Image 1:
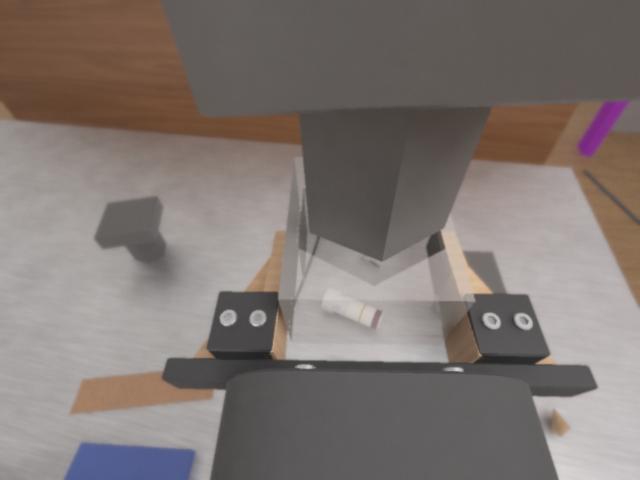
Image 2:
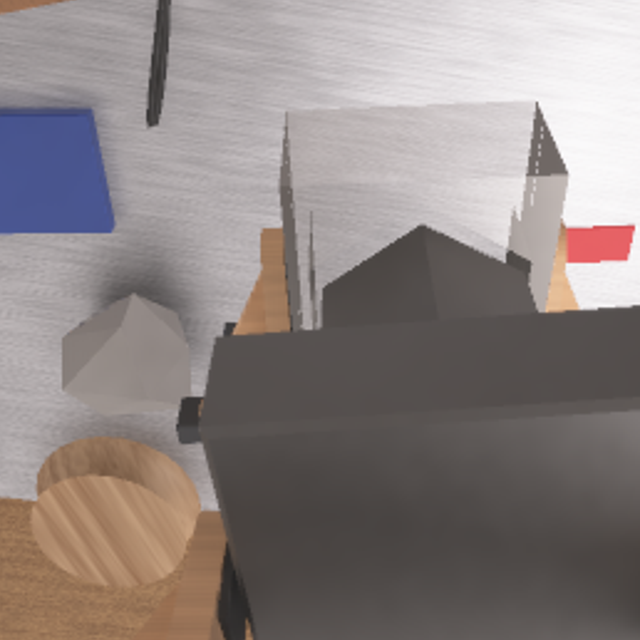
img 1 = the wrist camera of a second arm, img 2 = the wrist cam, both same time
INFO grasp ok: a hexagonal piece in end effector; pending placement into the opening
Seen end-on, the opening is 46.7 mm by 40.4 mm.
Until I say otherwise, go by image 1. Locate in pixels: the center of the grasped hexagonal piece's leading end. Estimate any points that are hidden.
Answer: [371, 205]
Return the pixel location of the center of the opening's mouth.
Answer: [368, 216]
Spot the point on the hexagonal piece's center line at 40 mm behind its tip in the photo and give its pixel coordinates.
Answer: [390, 58]
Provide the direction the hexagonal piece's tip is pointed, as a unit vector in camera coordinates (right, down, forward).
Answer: [0.03, 0.64, 0.77]
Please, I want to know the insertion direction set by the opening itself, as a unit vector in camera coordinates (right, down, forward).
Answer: [0.03, 0.60, 0.80]
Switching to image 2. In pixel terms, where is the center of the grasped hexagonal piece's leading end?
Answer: [422, 328]
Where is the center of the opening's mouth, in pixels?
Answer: [417, 321]
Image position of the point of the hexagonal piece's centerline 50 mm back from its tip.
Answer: [448, 512]
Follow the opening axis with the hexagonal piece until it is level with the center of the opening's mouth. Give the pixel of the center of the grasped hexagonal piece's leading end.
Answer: [421, 317]
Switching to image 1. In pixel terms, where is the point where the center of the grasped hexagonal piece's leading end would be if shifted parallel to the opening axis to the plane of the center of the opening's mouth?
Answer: [370, 214]
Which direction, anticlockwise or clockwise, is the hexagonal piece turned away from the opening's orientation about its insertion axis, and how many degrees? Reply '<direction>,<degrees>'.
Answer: anticlockwise,3
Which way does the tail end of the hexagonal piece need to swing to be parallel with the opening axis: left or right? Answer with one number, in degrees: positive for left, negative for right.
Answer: -1
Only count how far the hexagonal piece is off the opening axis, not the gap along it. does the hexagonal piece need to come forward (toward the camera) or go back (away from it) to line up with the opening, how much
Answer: forward, 1.0 mm
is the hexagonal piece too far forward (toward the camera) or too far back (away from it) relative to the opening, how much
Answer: too far back, 1.0 mm
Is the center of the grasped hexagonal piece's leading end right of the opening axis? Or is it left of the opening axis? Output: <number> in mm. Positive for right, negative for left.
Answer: 0.5
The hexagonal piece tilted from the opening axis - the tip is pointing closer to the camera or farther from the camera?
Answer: closer
